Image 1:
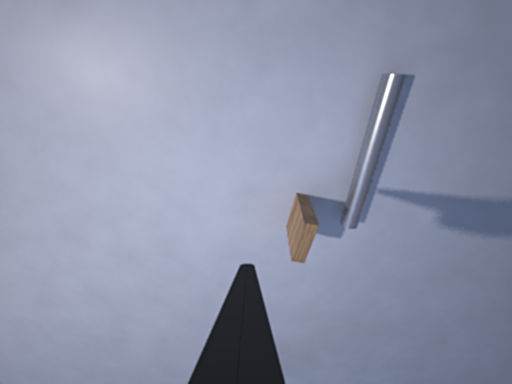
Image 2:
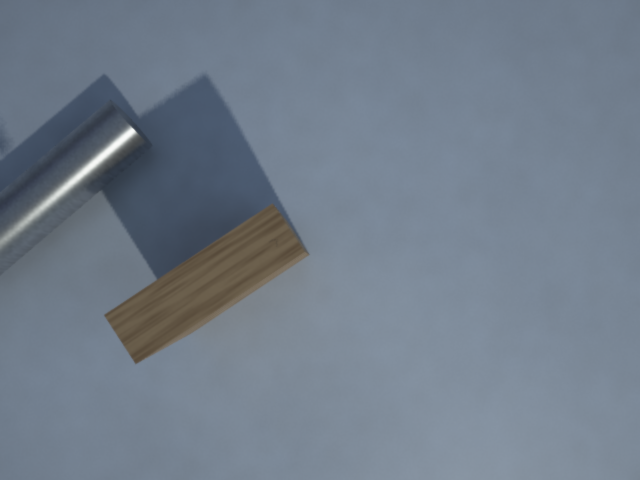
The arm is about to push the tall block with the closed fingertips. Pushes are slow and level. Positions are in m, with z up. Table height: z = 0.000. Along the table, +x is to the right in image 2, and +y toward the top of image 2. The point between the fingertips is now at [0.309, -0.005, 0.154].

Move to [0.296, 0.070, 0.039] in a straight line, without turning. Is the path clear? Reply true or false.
false

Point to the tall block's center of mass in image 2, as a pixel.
[225, 279]
